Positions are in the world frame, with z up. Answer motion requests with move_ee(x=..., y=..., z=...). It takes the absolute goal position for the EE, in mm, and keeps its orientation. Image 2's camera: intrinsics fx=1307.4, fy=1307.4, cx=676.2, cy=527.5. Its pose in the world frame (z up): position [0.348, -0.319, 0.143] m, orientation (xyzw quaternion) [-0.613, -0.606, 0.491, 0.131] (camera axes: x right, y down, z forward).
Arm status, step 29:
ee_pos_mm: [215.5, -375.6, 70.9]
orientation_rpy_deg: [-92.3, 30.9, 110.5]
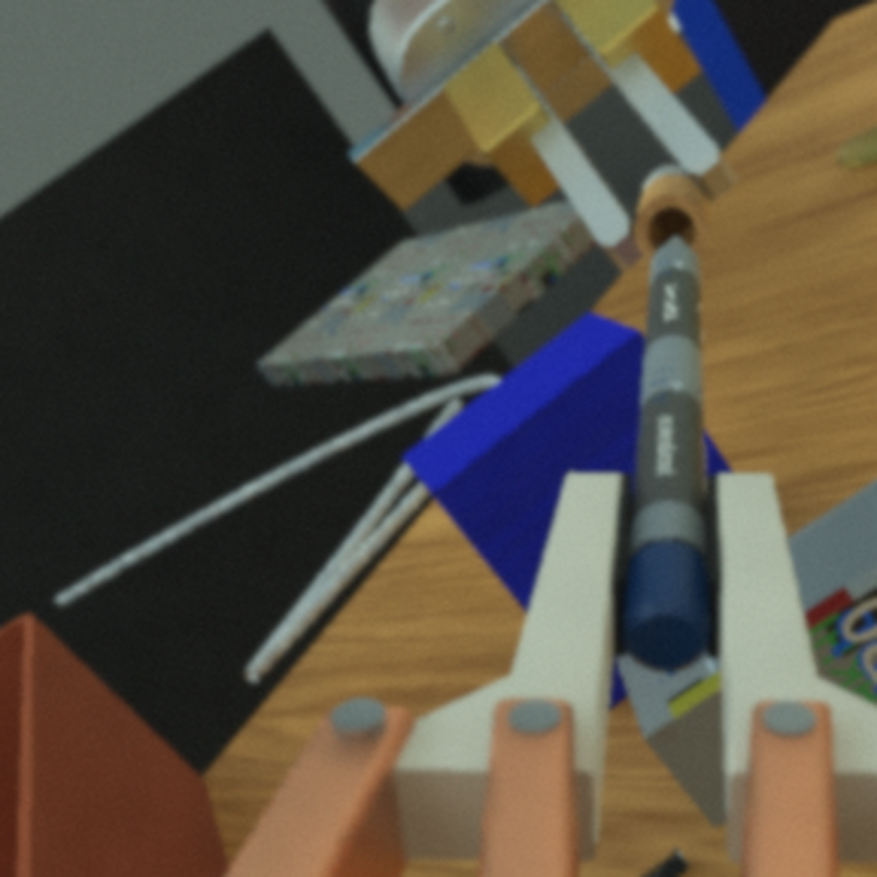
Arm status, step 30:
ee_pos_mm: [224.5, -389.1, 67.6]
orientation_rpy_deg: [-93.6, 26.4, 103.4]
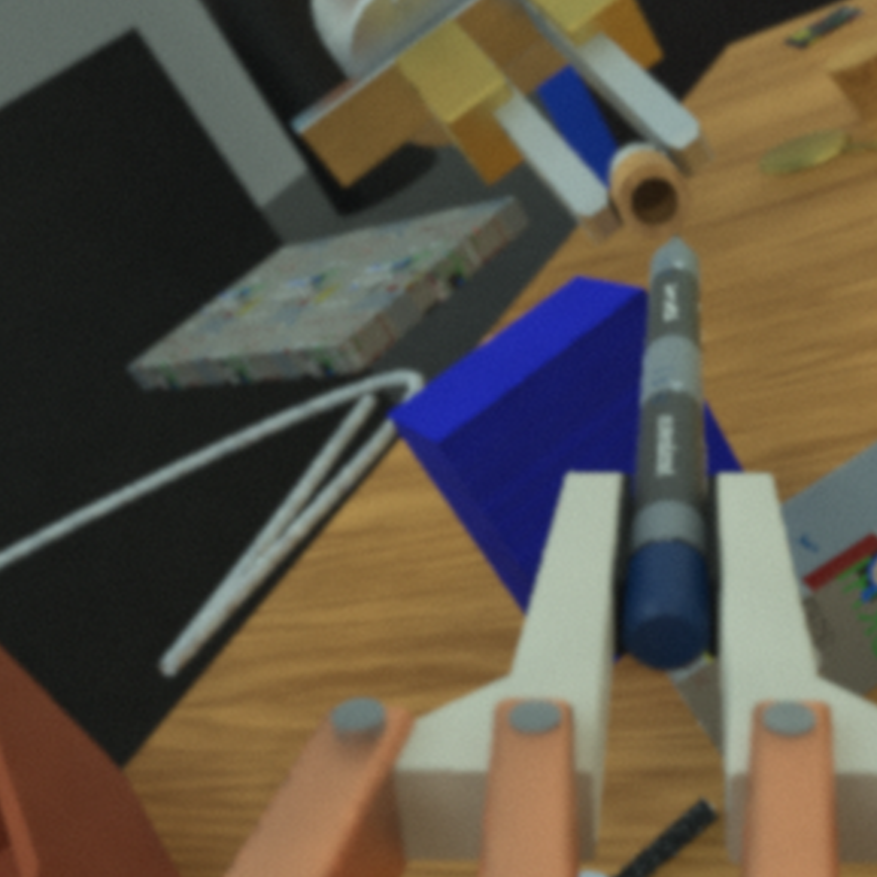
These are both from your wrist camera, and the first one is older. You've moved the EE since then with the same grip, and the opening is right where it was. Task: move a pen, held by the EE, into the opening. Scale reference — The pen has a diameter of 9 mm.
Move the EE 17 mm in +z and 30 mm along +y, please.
move_ee(x=224.5, y=-359.1, z=84.6)
